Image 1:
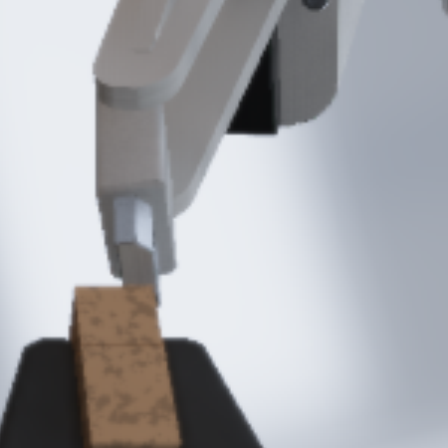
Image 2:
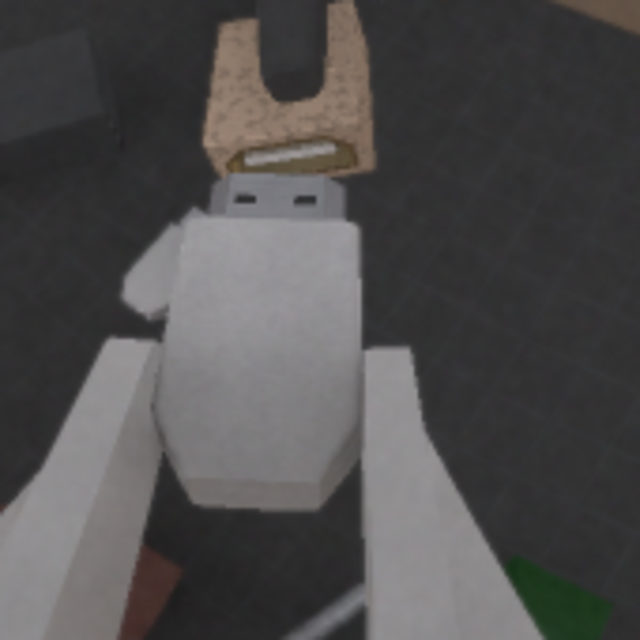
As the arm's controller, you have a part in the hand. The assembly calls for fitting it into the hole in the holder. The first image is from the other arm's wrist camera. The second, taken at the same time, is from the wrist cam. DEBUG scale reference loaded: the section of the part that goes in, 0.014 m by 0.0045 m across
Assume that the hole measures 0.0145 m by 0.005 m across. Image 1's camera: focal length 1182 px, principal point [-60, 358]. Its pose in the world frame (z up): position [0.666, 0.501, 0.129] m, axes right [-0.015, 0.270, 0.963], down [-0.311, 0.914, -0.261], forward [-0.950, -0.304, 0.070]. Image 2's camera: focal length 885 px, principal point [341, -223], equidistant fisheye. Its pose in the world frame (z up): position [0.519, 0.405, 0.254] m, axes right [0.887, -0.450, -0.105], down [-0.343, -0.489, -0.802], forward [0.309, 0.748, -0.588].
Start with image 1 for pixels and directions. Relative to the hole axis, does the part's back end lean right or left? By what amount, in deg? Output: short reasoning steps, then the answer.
Leading end at [139, 282]
30 mm back along its center line: [133, 136]
If it were straight, that would be at [116, 136]
The difference has a component of 17.4 px right
At about 7.0 px/mm, that's 17.4 / 7.0 = 2.5 mm
Its back end leans asin(2.5 / 30) = 5° that way, so its leading end points left
Answer: 5° right

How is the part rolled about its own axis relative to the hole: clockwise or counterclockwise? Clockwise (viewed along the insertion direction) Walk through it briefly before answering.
Across its leading end, its midline runs from [122, 284] to [157, 280]
Matched to the hole, that would run from [122, 281] to [157, 283]
So it's rolled about 14° clockwise
Answer: Clockwise

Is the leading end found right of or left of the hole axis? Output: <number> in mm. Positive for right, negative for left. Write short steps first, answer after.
Leading end at [139, 282], hole at [105, 336]
Gap along the axis ≈ 9.1 mm
Pushed straight in, it lands at [148, 333]
Its miss has a component of 43.1 px right
Scale that way ≈ 8.21 px/mm
Offset = 43.1 / 8.21 = 5.2 mm
Answer: 5.2
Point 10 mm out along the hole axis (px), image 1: [97, 279]
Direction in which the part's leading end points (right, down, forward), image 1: [-0.08, 0.75, -0.66]
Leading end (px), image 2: [278, 187]
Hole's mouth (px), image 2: [289, 160]
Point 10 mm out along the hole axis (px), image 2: [287, 223]
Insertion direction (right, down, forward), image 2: [-0.02, -0.38, 0.93]
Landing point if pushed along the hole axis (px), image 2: [281, 129]
